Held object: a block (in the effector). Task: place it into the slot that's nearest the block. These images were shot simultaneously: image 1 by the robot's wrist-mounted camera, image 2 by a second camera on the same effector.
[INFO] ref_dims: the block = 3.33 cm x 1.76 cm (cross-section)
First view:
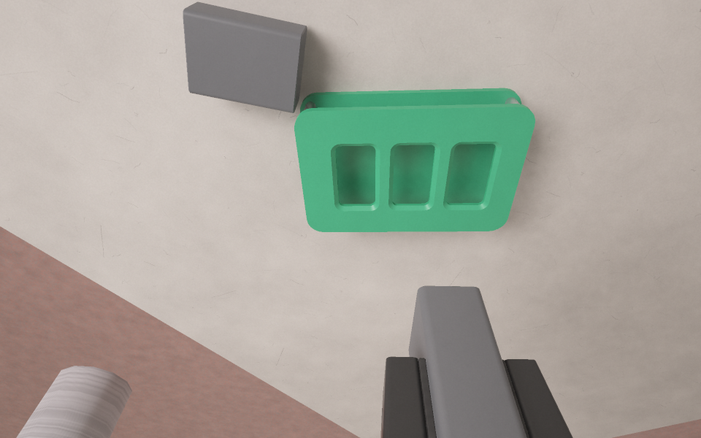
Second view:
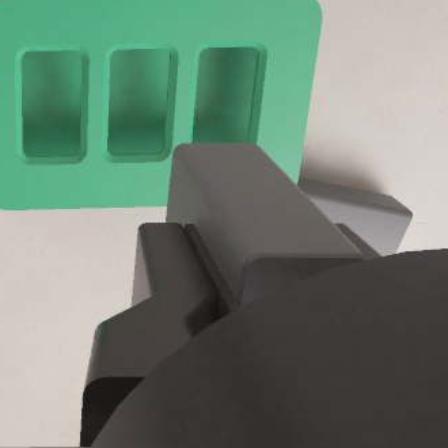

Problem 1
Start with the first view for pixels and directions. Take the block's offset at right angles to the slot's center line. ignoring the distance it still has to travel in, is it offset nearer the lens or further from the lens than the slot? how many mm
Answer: nearer the lens, 0.7 mm
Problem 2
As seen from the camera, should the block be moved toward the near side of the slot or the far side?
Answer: far
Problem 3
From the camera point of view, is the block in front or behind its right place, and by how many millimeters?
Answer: In front, 0.7 mm
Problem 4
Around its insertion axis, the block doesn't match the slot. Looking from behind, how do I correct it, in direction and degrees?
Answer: Counter-clockwise by 2°
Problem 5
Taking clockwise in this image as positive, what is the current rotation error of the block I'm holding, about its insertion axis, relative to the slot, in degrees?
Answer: +2°
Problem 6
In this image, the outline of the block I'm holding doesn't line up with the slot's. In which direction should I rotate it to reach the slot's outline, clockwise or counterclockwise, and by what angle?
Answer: Counterclockwise, 2°.
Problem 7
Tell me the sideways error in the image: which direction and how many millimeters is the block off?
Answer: Right, 1.0 mm
